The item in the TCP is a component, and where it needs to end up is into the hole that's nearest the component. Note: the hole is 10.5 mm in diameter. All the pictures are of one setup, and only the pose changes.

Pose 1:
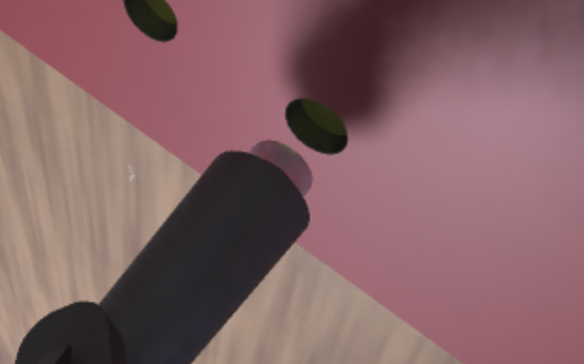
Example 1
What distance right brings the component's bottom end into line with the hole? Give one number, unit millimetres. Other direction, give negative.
0.0
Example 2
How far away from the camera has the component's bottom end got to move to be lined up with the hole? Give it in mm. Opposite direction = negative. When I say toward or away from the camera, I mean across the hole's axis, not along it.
0.0
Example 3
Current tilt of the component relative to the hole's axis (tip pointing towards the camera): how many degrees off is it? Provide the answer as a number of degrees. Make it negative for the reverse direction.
0
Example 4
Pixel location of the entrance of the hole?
[315, 126]

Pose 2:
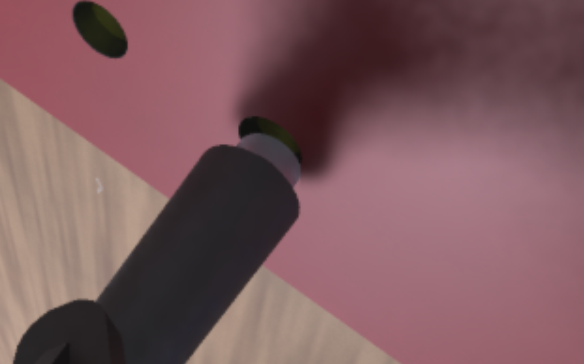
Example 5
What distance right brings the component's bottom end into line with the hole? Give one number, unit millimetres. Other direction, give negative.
-1.4
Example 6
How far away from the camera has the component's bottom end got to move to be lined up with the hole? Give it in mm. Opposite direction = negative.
-1.2
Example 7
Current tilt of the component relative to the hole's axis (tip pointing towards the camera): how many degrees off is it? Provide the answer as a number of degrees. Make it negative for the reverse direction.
-1
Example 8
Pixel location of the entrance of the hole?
[269, 145]

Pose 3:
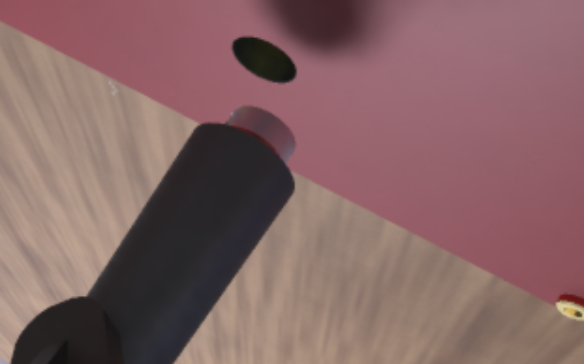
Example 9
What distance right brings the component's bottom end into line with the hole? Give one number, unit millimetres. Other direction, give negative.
-5.2
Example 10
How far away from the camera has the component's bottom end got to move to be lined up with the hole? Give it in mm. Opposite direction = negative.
4.6
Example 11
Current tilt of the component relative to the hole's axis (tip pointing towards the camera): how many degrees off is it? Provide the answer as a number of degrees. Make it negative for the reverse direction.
-4
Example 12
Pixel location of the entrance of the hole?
[263, 60]

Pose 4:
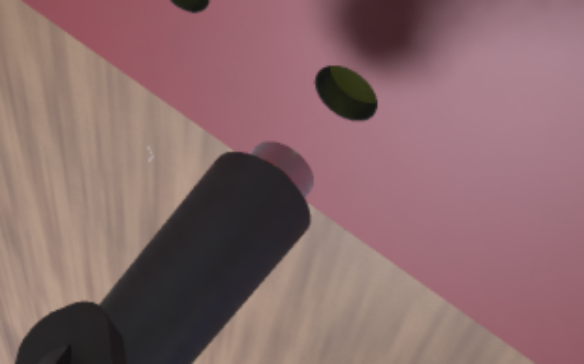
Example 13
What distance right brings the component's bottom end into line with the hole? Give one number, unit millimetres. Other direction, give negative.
0.0
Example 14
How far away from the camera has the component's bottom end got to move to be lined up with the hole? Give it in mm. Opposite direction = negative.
0.0
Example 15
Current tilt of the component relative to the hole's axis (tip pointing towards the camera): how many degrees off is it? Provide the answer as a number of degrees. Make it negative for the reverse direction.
0
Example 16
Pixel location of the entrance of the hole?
[345, 93]

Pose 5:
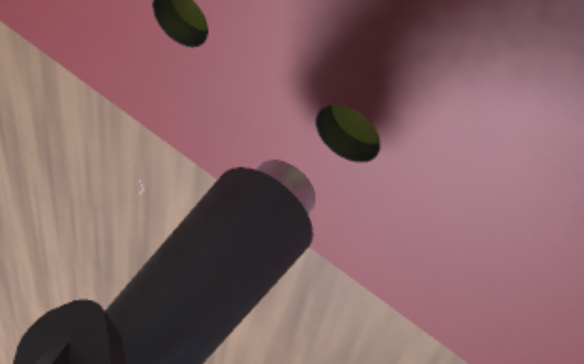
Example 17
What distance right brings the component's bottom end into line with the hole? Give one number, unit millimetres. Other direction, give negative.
1.9
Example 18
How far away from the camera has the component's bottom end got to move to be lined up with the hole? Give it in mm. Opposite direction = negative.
-5.2
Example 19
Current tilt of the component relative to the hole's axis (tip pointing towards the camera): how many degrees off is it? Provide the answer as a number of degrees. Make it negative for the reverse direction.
-2
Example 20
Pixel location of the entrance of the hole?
[347, 134]

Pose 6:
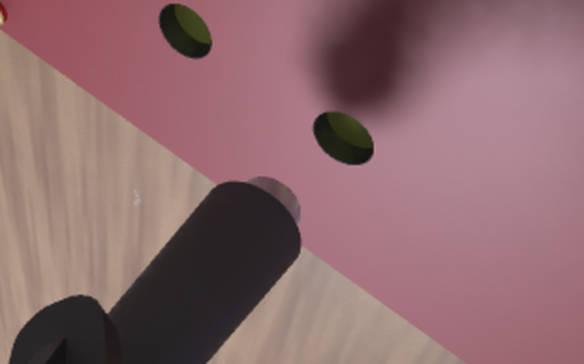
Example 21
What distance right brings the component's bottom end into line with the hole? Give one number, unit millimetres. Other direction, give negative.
2.2
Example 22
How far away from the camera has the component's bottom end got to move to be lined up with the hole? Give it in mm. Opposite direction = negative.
-2.7
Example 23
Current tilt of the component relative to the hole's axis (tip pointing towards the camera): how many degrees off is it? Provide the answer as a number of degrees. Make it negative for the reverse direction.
-7
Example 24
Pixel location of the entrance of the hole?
[342, 138]

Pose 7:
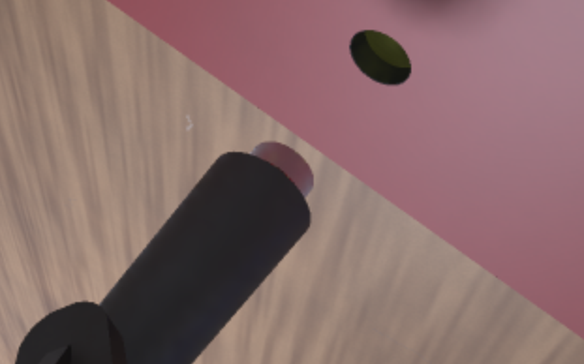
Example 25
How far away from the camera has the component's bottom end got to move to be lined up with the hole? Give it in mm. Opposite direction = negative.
0.0
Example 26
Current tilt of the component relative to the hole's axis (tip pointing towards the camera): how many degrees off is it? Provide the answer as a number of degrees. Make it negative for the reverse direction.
-3
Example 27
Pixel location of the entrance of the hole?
[379, 58]

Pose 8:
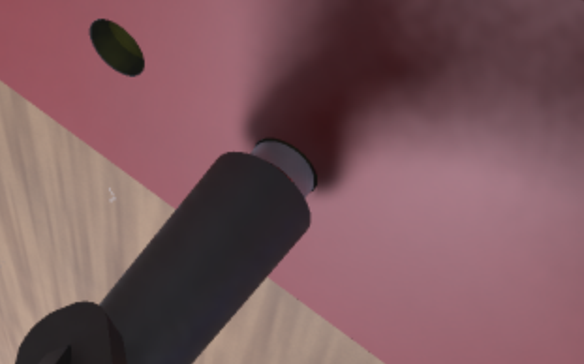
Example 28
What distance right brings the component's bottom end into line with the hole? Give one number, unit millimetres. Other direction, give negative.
0.0
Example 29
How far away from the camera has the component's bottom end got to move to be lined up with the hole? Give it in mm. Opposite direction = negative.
0.0
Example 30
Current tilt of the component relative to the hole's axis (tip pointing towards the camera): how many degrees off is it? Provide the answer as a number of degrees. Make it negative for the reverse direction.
0
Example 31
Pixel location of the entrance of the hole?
[285, 166]
